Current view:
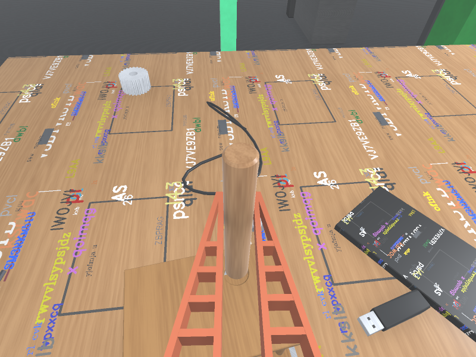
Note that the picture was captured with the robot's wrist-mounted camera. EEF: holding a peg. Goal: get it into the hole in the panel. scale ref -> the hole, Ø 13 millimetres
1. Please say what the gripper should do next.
It's lined up and straight, so slide it straight in.

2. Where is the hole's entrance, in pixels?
(236, 272)

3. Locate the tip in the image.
(236, 269)

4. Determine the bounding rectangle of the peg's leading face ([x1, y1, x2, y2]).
[226, 260, 246, 278]

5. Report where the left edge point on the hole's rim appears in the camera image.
(224, 272)

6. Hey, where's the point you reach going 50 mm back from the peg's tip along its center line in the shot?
(238, 213)

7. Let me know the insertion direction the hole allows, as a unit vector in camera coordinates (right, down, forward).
[-0.03, 0.67, 0.75]

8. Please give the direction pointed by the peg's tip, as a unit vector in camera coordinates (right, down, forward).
[-0.03, 0.67, 0.74]

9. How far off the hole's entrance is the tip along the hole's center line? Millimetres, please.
4.7 mm

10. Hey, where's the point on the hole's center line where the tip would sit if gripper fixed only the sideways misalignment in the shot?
(236, 268)

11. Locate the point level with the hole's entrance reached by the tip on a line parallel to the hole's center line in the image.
(236, 272)

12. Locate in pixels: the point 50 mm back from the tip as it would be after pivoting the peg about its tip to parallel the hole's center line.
(238, 213)

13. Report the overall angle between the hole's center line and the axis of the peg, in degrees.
0.2°
